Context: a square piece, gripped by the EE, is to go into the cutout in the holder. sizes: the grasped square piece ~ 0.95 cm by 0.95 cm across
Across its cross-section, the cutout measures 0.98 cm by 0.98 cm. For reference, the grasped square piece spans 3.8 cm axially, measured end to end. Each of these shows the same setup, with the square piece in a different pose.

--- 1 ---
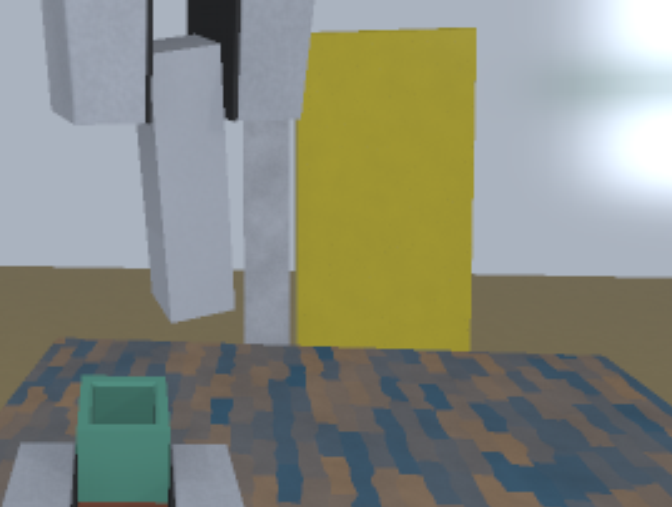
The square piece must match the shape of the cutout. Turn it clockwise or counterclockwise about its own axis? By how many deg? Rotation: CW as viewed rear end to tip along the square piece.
14° clockwise

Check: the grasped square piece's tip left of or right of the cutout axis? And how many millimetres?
10 mm right

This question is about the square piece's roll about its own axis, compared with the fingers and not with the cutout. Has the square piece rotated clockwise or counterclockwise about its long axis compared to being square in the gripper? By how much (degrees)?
0°

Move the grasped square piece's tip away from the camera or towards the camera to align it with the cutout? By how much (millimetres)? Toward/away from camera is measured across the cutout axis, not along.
1 mm away

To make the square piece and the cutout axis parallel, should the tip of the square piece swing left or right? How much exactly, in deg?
6° left

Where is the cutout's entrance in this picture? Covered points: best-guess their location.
(123, 401)

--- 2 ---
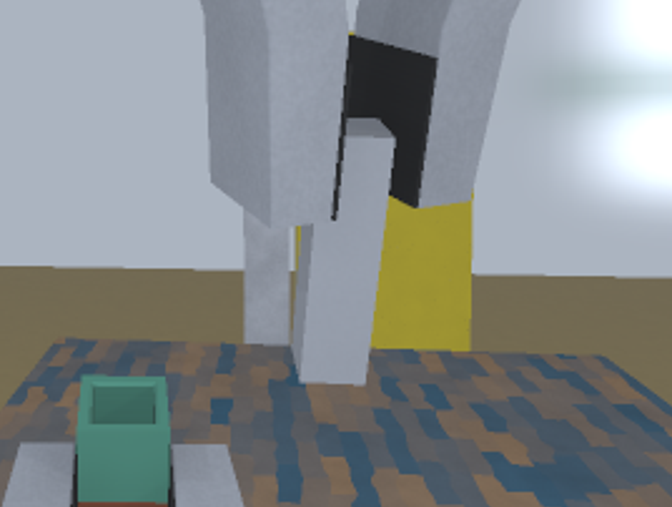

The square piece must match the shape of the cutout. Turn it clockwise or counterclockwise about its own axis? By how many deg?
4° counterclockwise

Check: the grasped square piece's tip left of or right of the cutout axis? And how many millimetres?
31 mm right

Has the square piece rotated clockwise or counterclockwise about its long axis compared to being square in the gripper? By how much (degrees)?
23° clockwise

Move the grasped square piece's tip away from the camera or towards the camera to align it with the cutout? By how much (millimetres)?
5 mm towards

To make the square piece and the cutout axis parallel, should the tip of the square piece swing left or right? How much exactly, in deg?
0°

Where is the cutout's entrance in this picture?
(123, 401)
